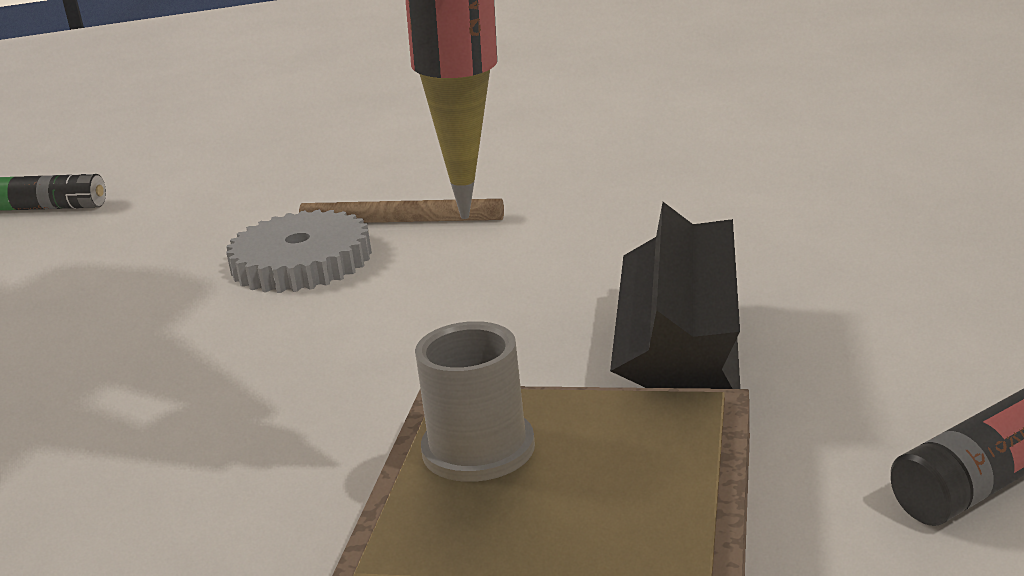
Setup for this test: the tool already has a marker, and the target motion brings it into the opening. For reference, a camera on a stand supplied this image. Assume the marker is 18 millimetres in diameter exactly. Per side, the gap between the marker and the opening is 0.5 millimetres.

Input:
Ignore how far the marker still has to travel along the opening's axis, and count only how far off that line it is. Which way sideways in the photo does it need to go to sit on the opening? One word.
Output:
left
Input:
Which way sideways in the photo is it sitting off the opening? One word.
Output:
right
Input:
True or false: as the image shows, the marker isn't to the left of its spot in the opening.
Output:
True
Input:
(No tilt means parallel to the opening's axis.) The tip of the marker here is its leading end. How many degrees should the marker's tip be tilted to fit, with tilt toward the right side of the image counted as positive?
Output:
3°
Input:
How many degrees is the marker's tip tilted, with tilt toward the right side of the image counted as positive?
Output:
-3°
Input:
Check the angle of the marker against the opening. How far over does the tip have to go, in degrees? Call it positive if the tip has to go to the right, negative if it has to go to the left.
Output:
+3°
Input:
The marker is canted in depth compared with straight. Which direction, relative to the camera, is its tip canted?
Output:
Away from the camera
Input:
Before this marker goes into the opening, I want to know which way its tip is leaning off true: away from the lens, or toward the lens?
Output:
Away from the lens
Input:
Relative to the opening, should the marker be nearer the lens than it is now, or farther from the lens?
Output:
Farther
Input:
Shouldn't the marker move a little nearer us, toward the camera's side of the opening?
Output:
No
